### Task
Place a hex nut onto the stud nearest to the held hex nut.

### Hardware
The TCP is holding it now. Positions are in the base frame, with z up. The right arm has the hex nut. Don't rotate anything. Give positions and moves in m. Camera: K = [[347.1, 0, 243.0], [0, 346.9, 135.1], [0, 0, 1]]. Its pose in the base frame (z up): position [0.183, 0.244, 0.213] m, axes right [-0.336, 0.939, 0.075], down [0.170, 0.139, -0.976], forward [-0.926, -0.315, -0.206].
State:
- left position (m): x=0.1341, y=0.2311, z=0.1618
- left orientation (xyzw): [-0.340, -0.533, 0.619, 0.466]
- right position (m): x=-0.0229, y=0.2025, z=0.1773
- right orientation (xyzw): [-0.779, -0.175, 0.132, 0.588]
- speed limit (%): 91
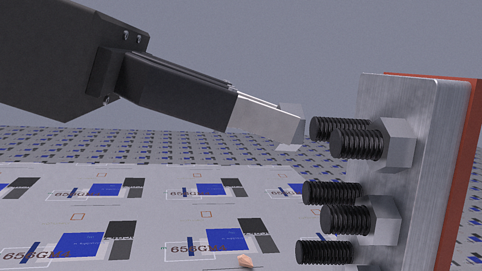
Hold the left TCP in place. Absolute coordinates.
x=0.1341, y=0.2311, z=0.1618
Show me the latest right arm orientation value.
[-0.779, -0.175, 0.132, 0.588]
